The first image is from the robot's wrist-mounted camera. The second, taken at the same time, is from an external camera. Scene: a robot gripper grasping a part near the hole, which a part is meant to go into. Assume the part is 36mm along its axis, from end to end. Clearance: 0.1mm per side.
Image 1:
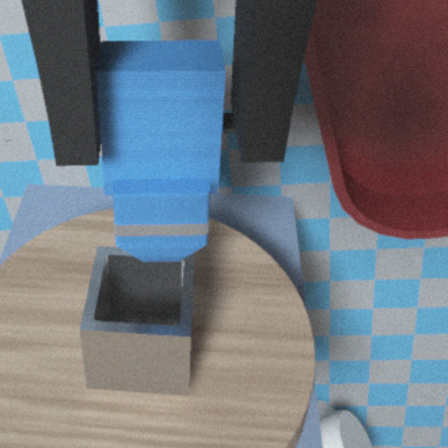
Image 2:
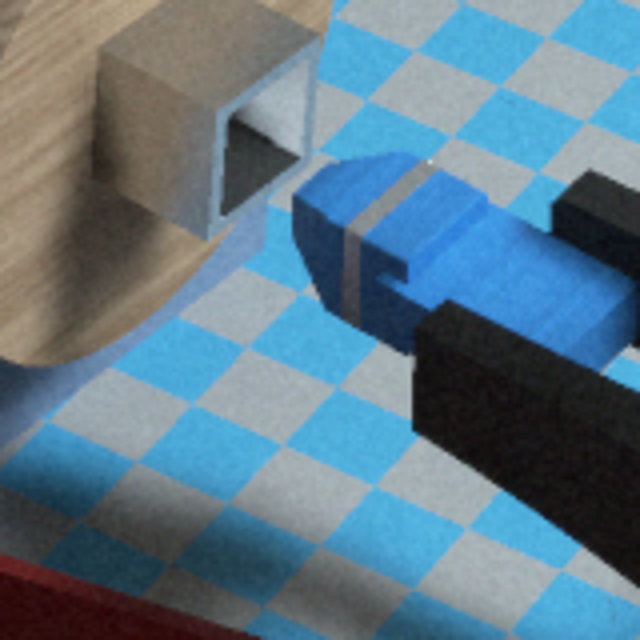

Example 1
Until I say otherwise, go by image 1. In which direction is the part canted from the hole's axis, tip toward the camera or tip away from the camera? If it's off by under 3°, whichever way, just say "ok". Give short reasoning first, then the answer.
If it were straight, the part would be seen about 43° from end-on
It's seen about 43° from end-on
Its back end leans 43 - 43 = 0°
Final answer: ok
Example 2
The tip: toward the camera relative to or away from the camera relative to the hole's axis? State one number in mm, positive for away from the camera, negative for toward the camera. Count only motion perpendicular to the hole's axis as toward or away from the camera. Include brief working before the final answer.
Image 1: tip at (160, 246), hole at (140, 288)
Image 2: tip at (310, 199), hole at (264, 138)
Let g be the gap along the axis, d the offset away from image 1's camera, and s the offset to the right in image 1
s ≈ 3.5 mm
In image 1 it looks 6.3 mm out along the axis: 0.63 g + 0.77 d - 0.02 s = 6.3
In image 2 it looks 7.2 mm out along the axis: 0.89 g + 0.35 d - 0.29 s = 7.2
Solving: g = 8.8 mm, d = 1.1 mm
Final answer: +1.1
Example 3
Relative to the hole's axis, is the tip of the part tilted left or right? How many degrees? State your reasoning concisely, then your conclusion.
Tip at (160, 246)
30 mm back along its center line: (160, 94)
If it were straight, that would be at (158, 93)
The difference has a component of 1.7 px right
At about 7.28 px/mm, that's 1.7 / 7.28 = 0.2 mm
Its back end leans asin(0.2 / 30) = 0° that way
Final answer: 0°
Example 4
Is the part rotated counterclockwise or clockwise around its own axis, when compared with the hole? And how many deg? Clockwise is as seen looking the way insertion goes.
6° counterclockwise
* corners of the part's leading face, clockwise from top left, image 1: (141, 232), (179, 231), (180, 261), (141, 261)
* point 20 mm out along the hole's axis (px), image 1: (137, 200)
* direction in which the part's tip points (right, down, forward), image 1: [0.00, 0.83, 0.55]
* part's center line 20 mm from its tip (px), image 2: (462, 284)
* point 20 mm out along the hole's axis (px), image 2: (415, 220)
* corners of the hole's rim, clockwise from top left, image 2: (227, 117), (309, 56), (300, 159), (219, 220)
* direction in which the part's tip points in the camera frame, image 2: [-0.77, -0.39, 0.50]
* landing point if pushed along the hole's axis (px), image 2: (243, 163)
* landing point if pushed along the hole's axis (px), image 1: (161, 283)
